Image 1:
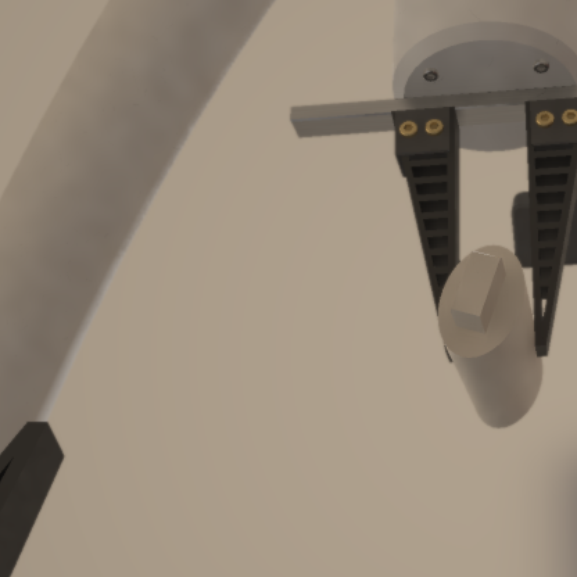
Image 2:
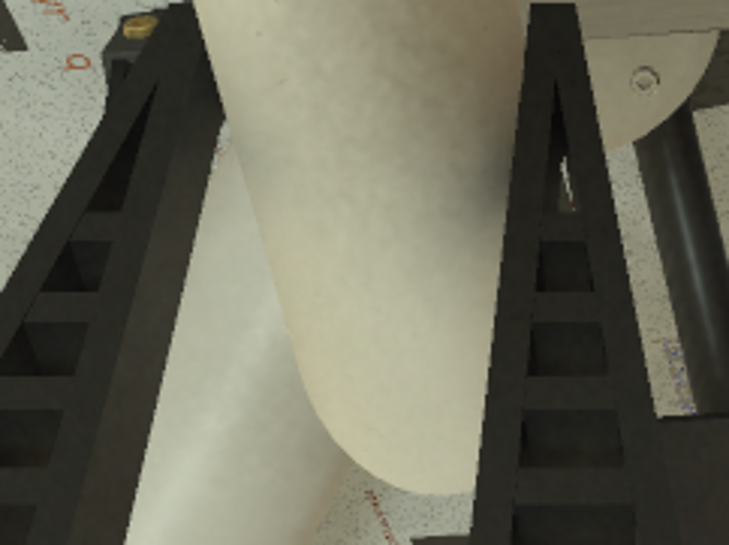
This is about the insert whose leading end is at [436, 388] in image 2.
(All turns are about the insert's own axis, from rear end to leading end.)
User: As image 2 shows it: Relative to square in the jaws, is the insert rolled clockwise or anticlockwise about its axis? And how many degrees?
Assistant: 20° anticlockwise
